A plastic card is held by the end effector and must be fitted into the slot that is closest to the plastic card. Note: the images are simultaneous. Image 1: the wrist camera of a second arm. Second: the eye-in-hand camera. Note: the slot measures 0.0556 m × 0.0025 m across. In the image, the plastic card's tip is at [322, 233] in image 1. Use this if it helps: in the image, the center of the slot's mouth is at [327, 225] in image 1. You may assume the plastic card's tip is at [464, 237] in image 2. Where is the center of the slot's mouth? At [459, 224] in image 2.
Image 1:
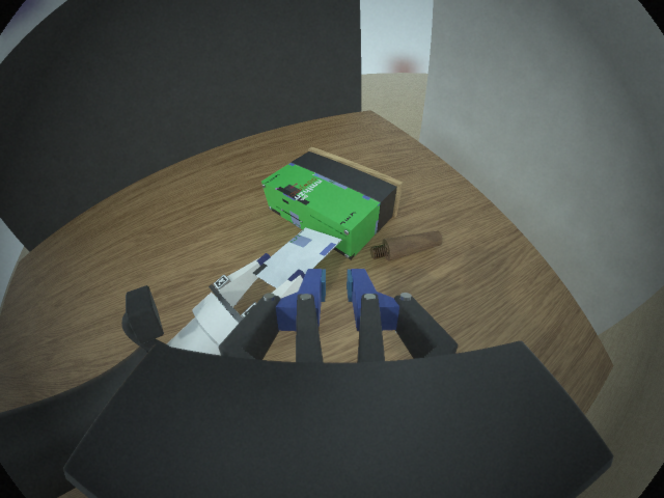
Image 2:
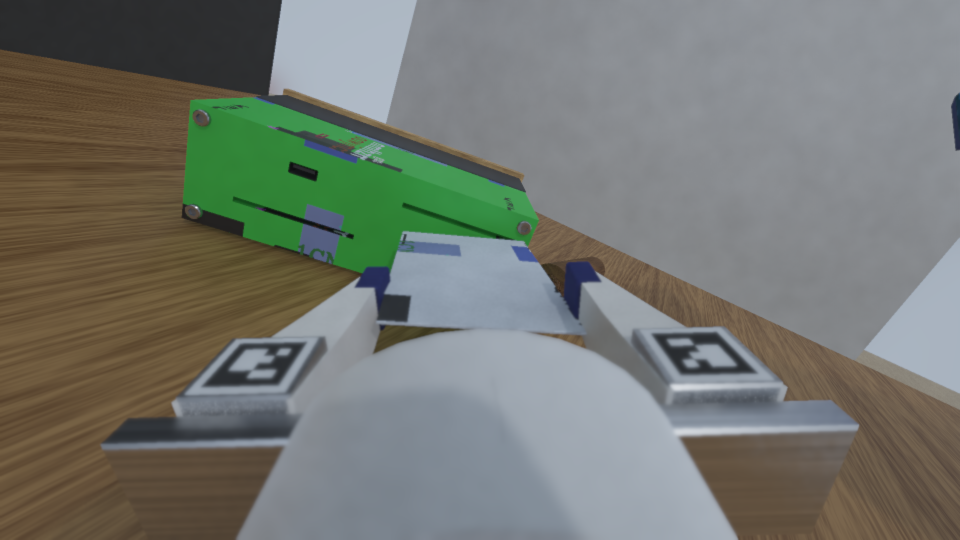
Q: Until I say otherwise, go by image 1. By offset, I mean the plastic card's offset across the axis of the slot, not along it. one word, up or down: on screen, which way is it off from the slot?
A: down
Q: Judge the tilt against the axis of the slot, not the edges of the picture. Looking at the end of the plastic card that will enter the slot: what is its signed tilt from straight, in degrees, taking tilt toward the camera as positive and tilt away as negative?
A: -6°
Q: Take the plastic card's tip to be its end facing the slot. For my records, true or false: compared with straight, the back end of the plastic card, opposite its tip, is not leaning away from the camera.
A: True
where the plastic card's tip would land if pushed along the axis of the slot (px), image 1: [329, 227]
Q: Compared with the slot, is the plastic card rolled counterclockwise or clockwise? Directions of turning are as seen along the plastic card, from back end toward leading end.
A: counterclockwise
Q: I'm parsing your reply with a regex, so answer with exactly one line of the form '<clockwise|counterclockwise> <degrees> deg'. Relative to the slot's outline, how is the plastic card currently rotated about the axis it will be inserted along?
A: counterclockwise 13 deg
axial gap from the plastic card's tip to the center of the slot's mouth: 12 mm
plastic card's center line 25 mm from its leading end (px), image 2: [468, 254]
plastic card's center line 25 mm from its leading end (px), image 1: [308, 246]
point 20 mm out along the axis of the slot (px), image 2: [458, 238]
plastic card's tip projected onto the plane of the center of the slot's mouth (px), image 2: [464, 229]
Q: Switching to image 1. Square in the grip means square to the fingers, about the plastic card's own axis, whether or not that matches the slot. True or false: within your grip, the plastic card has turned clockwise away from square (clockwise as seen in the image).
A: True
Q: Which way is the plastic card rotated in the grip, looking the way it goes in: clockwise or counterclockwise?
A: clockwise
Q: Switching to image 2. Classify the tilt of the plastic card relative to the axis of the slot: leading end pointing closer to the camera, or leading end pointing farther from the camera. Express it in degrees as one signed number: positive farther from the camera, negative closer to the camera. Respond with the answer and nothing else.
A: +4
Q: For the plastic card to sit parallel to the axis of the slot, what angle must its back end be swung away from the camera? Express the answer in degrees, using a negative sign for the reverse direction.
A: +4
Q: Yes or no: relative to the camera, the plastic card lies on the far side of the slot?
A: Yes
